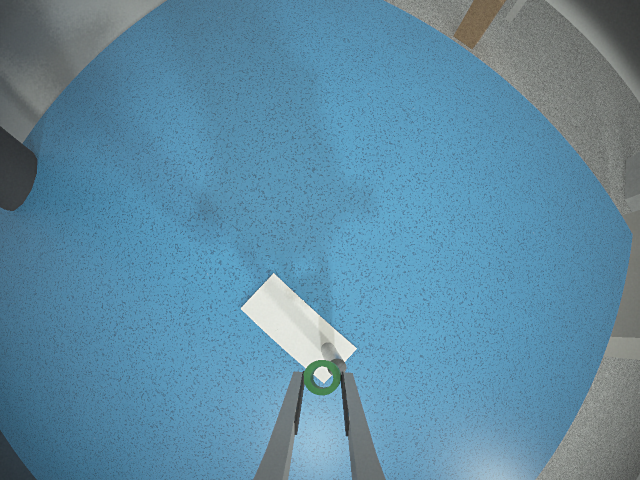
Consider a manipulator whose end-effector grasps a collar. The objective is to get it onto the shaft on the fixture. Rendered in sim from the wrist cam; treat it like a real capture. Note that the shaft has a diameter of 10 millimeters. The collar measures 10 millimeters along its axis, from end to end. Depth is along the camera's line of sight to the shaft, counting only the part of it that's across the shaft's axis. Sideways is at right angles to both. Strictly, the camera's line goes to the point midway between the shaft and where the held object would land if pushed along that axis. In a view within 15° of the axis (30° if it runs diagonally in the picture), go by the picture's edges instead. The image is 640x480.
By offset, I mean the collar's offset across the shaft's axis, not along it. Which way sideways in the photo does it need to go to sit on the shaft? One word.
right

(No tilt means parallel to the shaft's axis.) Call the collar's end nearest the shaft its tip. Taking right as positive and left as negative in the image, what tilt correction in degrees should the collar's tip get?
-6°

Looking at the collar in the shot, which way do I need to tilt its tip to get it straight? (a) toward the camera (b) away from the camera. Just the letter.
a
